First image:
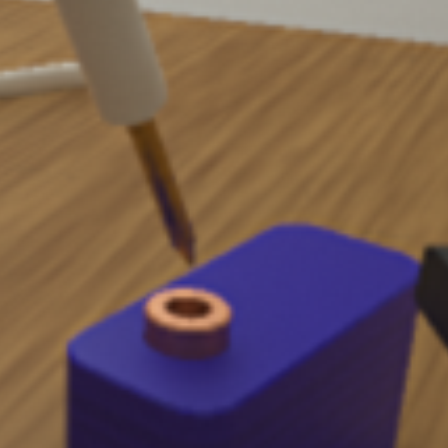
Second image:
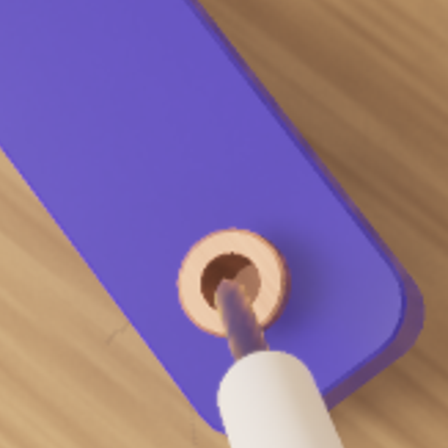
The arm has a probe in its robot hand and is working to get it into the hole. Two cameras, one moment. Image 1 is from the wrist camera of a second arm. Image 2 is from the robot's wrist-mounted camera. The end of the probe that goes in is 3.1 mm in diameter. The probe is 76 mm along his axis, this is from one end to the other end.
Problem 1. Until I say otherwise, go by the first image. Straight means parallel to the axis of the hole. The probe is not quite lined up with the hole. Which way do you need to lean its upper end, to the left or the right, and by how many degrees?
To the right, 16°

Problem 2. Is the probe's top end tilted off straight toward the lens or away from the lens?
Toward the lens, 24 degrees.

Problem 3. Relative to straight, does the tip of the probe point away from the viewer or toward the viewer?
away
